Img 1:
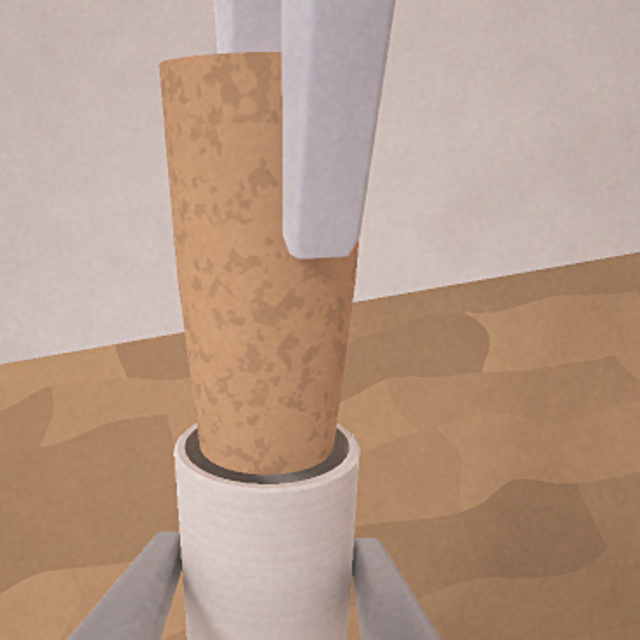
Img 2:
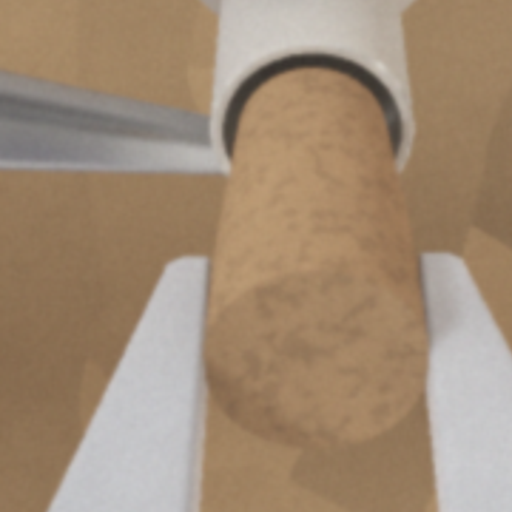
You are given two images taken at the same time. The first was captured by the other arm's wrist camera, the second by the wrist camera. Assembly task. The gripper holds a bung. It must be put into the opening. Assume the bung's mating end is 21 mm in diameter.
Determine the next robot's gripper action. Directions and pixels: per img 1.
It's lined up and straight, so guide it straight in.
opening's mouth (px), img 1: (266, 442)
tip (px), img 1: (266, 441)
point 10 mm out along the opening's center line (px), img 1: (266, 372)
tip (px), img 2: (312, 133)
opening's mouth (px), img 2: (312, 133)
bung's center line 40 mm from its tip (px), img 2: (315, 338)
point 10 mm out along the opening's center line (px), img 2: (313, 177)
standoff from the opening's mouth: 0 mm
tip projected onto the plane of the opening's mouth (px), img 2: (312, 133)
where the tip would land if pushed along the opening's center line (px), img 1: (266, 442)
